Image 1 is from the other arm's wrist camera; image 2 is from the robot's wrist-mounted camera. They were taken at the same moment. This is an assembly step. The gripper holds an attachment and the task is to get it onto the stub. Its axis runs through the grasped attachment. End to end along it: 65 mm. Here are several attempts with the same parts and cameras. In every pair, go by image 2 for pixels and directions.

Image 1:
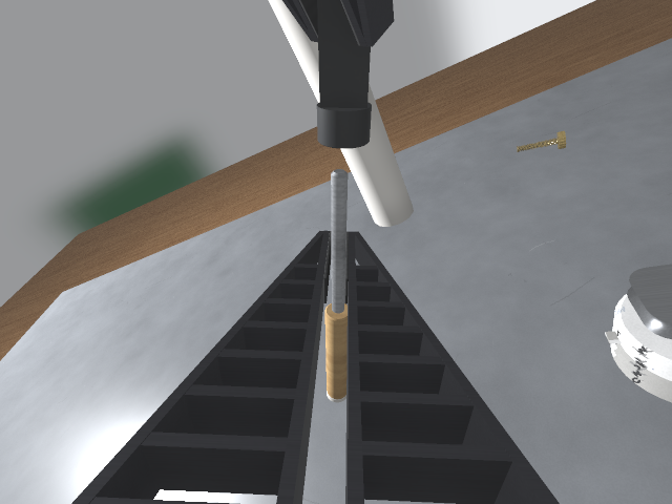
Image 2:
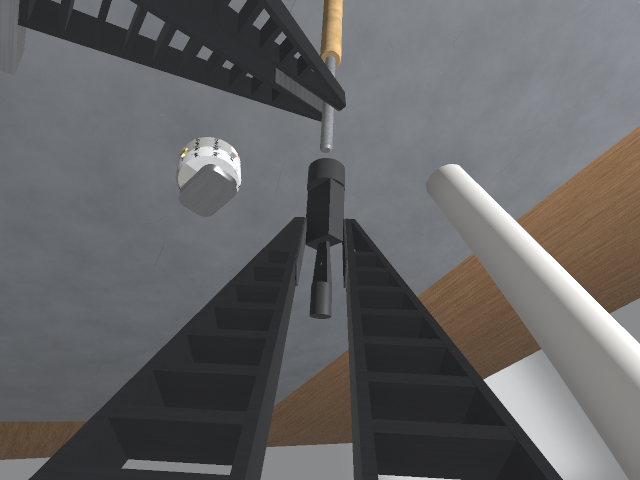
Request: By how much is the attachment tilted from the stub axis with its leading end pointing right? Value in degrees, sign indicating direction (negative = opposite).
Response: 0
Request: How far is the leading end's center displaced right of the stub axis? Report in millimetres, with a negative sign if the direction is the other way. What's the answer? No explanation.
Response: +1

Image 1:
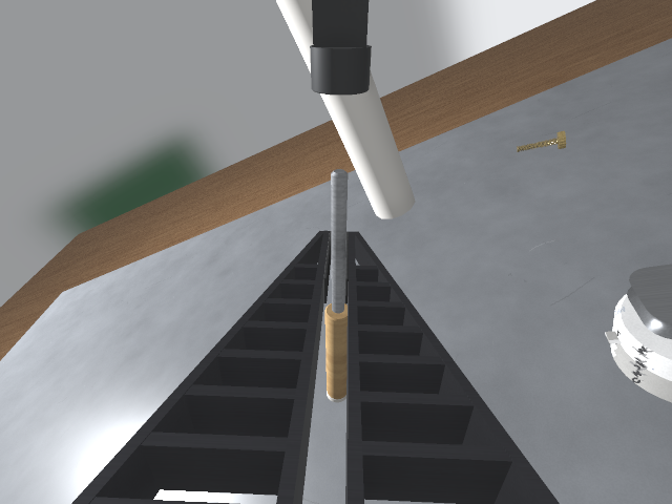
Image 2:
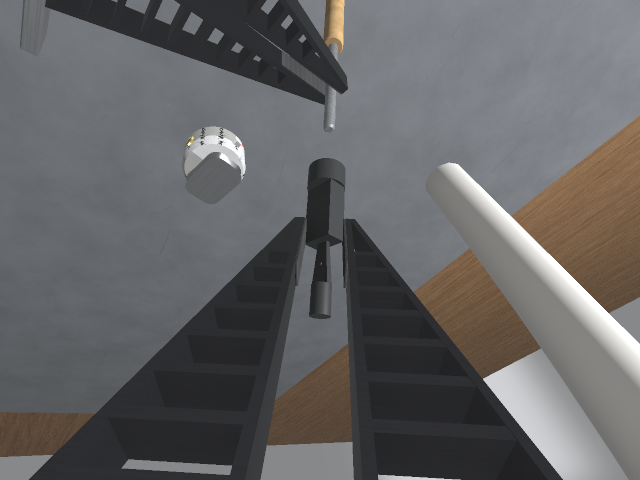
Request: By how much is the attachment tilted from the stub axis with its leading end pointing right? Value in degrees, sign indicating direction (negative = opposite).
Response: 0
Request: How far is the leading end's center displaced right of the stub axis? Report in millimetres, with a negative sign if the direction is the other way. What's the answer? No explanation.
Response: 0

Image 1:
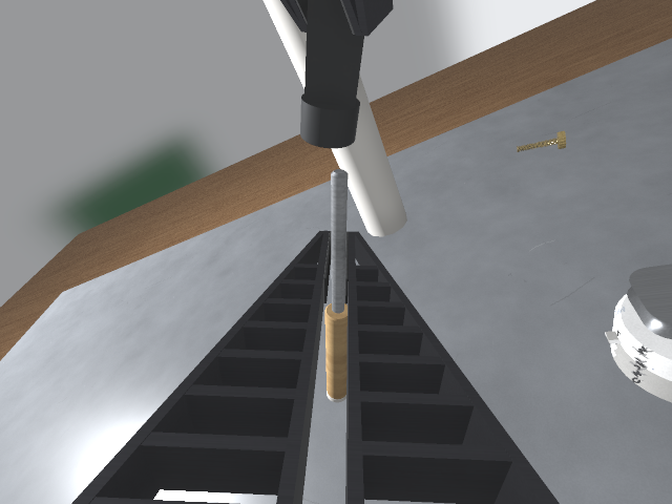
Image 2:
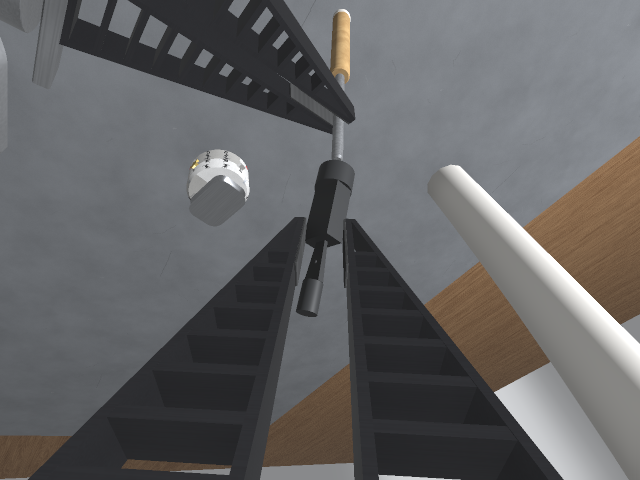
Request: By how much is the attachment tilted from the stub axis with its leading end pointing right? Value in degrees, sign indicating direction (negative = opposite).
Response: +8
